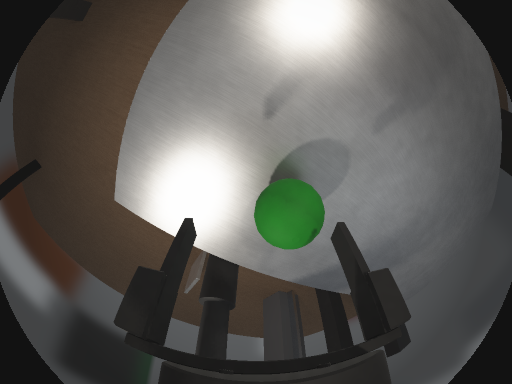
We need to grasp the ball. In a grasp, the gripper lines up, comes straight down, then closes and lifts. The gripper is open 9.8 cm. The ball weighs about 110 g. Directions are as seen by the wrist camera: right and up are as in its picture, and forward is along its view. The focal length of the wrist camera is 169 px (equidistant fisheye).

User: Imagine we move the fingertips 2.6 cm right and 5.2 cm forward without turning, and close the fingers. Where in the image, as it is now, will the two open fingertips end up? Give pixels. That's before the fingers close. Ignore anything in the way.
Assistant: (239, 216) and (333, 217)

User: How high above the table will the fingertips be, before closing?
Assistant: 4.1 cm

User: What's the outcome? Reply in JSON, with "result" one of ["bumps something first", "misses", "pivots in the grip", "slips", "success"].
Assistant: {"result": "success"}

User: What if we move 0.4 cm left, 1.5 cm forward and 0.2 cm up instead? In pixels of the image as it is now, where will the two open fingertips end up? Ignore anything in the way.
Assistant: (197, 219) and (321, 223)

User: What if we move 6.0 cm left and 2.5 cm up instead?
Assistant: (129, 190) and (249, 195)
